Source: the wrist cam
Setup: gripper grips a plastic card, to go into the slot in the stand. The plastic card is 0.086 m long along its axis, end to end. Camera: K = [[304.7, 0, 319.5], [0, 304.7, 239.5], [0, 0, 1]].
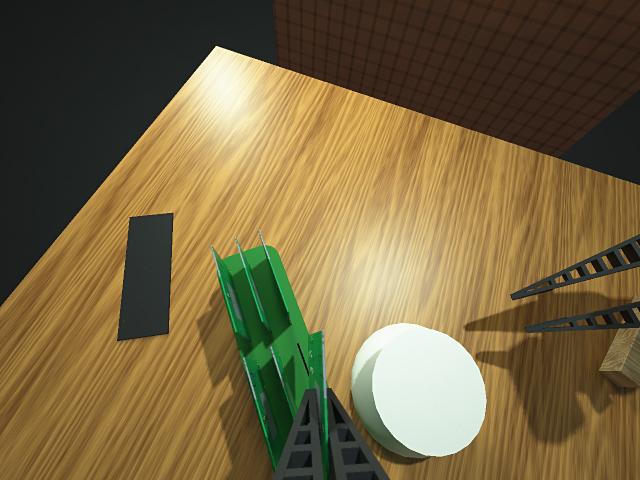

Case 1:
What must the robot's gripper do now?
Swing the plastic card's back end 2 deg to the left and 5 deg toward the top of the picture, pivoting on its leading end. Twist it 20 deg anticlockwise, as seen from its back end. Move the plastic card 2.3 mm to the right and 0.7 mm toward the bottom of the picture. Then push it straight in.
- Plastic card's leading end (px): (309, 383)
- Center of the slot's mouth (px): (312, 383)
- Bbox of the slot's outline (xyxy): [297, 344, 328, 426]
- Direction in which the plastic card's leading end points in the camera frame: [-0.09, 0.31, 0.94]

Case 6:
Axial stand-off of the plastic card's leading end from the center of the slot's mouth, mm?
Hard to tell when looking along the axis: roughly 15 to 39 mm. A side view would settle it.
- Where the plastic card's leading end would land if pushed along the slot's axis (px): (308, 382)
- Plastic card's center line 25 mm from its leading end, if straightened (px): (311, 385)
